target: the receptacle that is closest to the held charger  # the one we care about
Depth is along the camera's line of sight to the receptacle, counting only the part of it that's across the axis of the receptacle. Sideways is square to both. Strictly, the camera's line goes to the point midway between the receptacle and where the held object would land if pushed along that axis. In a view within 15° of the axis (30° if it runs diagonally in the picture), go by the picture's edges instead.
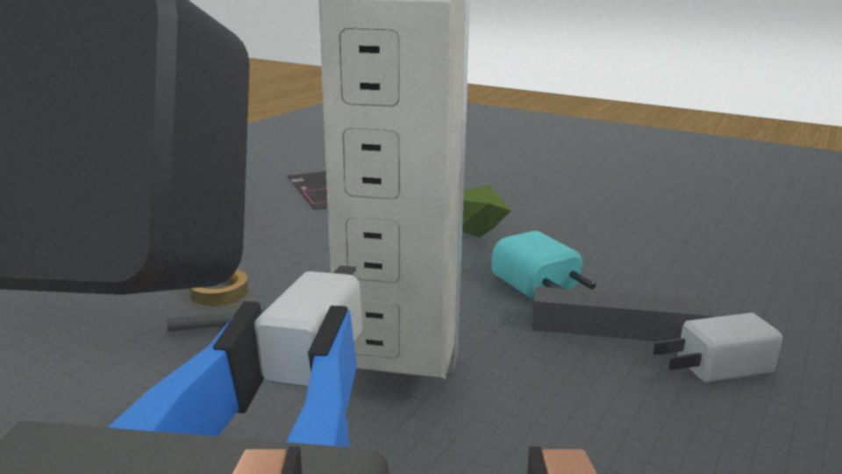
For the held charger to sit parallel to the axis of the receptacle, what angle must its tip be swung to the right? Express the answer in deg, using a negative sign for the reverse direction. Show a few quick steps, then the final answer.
Tip at (349, 283)
50 mm back along its center line: (292, 349)
If it were straight, that would be at (305, 355)
The difference has a component of 14.6 px to the left
At about 3.28 px/mm, that's 14.6 / 3.28 = 4.5 mm
Its back end leans asin(4.5 / 50) = 5° that way, so its tip points to the right
Answer: -5
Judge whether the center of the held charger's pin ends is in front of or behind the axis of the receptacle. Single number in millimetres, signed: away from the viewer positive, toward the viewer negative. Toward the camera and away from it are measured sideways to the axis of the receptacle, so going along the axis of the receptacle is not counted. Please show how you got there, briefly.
Tip at (349, 283), receptacle at (372, 250)
Gap along the axis ≈ 17.3 mm
Pushed straight in, it lands at (361, 263)
Its miss has a component of 17.1 px away from the viewer
Scale that way ≈ 2.27 px/mm
Offset = 17.1 / 2.27 = 7.5 mm
Answer: 7.5
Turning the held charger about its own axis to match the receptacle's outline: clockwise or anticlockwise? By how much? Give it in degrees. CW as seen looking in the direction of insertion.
Clockwise, 3°
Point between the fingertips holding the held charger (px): (300, 335)
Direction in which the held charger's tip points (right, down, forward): [0.27, -0.35, 0.90]
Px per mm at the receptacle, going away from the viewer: 2.3
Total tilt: 5°
